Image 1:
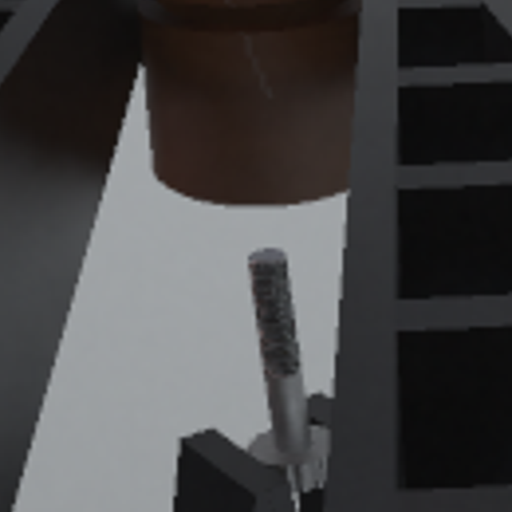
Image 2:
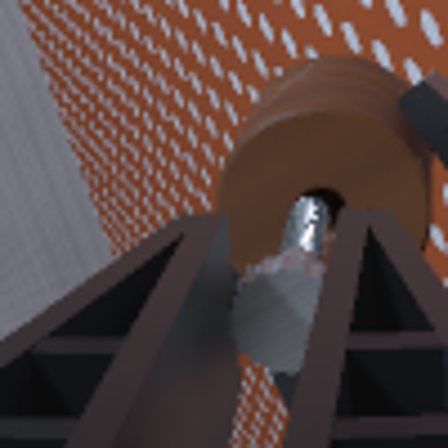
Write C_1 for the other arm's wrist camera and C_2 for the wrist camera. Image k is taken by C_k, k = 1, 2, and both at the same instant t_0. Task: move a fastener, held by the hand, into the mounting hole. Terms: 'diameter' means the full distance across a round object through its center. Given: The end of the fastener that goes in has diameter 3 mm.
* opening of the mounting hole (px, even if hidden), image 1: x=269, y=164
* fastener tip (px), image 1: x=266, y=255
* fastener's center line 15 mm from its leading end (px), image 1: x=290, y=424
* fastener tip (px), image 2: x=310, y=216
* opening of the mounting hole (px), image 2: x=322, y=213
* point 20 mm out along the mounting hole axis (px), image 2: x=302, y=294
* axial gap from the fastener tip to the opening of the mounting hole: 8 mm
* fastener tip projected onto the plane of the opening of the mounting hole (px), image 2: x=317, y=187
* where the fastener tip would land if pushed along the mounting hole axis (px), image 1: x=257, y=155
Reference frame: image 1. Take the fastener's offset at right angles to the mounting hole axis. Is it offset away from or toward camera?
Away
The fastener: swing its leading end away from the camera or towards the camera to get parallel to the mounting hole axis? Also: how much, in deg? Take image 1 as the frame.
towards, 3 degrees
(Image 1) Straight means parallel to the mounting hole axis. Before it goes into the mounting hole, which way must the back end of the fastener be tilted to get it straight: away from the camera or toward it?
The back end must be tilted 3° away from the camera.
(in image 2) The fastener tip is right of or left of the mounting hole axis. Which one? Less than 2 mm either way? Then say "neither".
neither
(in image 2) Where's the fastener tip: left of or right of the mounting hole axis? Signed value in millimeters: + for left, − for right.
1
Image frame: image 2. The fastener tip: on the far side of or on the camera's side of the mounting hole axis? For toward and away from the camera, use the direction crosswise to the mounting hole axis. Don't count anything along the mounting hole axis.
camera's side
